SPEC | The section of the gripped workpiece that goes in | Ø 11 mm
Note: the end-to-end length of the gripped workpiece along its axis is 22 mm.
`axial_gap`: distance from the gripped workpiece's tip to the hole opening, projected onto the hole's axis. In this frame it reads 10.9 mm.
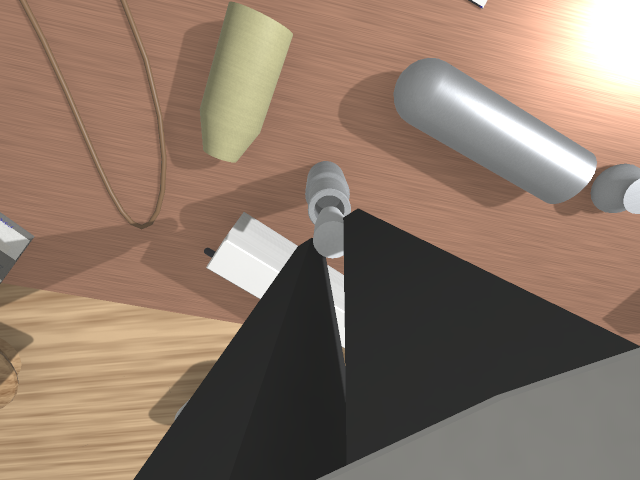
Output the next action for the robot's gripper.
It's lined up and straight, so push it straight in.
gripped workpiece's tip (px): (330, 217)
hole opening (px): (329, 210)
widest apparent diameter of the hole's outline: 30 px
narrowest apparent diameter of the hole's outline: 29 px
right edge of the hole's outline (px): (344, 208)
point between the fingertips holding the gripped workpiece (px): (334, 236)
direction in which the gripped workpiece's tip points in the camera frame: [0.00, -0.35, 0.94]
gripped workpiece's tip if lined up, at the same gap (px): (330, 218)
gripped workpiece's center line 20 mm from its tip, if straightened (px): (332, 237)
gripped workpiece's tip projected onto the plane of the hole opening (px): (329, 209)
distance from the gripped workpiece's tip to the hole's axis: 0.3 mm
